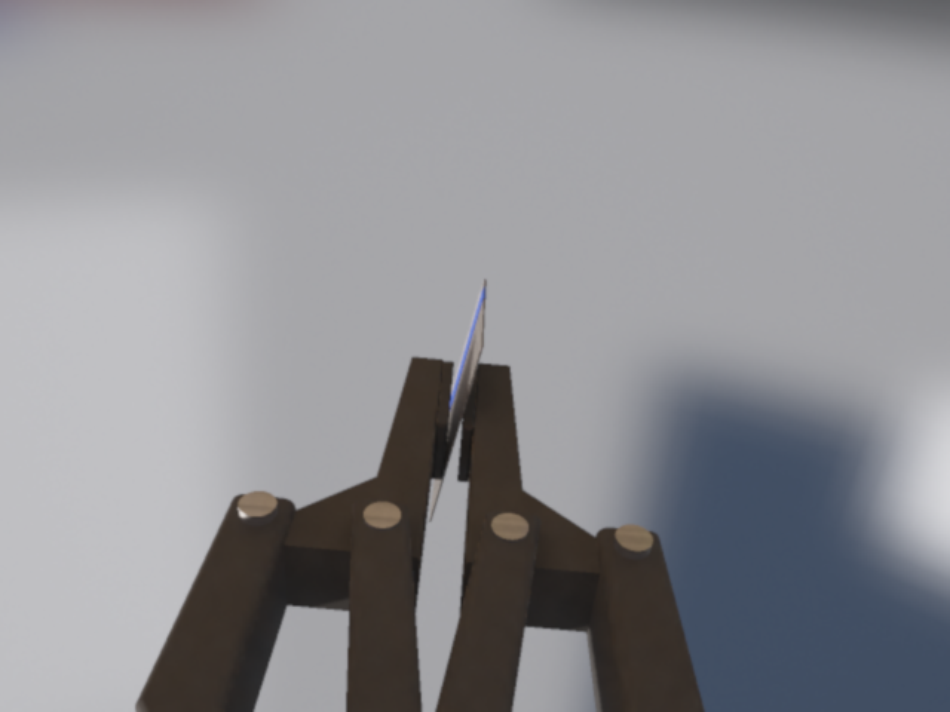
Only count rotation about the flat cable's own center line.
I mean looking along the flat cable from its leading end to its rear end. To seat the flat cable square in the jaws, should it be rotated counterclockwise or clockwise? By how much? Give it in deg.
10° clockwise
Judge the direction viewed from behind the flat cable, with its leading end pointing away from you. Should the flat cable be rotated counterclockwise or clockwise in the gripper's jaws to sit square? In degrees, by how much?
10° counterclockwise
